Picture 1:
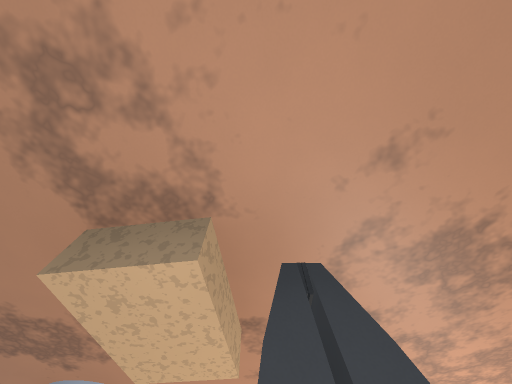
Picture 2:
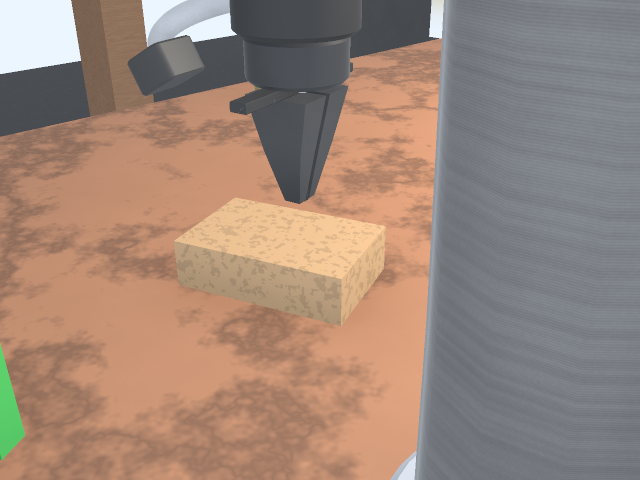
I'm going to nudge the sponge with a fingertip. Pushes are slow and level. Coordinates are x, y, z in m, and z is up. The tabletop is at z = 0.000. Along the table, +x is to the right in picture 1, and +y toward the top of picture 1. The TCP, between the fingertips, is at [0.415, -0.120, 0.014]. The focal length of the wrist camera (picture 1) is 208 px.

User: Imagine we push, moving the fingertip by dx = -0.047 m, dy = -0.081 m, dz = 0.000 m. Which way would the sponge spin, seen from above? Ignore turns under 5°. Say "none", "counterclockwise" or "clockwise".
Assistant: clockwise

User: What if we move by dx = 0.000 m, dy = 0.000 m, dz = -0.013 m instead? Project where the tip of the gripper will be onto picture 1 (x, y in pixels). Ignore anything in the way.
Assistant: [294, 250]

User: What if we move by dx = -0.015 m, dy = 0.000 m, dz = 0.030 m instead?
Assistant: [270, 345]

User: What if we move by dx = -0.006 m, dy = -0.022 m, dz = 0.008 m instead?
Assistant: [286, 316]
